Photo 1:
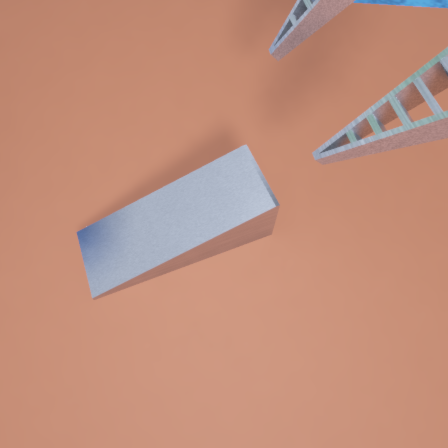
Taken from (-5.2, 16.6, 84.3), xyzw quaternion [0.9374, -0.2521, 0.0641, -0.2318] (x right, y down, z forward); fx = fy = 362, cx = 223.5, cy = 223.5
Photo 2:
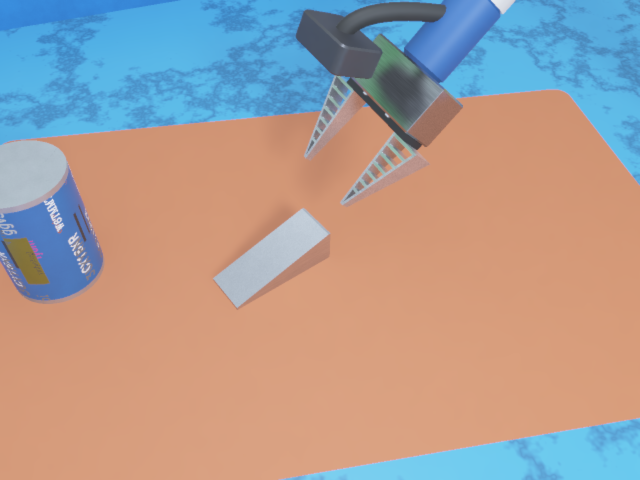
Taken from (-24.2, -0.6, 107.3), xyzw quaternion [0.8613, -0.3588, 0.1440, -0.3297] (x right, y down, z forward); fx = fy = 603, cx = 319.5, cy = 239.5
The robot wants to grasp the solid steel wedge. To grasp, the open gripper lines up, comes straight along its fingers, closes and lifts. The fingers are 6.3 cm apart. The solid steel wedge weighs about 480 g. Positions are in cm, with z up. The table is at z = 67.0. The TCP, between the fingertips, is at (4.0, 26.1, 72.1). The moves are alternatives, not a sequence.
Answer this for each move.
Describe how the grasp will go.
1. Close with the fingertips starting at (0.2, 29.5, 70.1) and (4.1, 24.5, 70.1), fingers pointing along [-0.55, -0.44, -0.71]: The fingers miss it, and close on air.
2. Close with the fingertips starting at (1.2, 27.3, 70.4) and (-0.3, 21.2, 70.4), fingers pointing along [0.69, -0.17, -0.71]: The fingers miss it, and close on air.
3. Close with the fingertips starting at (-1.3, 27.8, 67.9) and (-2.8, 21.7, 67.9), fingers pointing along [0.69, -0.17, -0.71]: It's held firmly, and lifts cleanly.
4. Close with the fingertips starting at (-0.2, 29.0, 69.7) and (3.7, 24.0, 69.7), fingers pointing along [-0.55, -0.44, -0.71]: It slips out as the fingers close.
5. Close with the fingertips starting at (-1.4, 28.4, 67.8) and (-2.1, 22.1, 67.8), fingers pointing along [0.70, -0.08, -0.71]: It's held firmly, and lifts cleanly.
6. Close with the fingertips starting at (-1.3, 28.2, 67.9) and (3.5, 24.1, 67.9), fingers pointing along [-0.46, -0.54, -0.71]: It slips out as the fingers close.
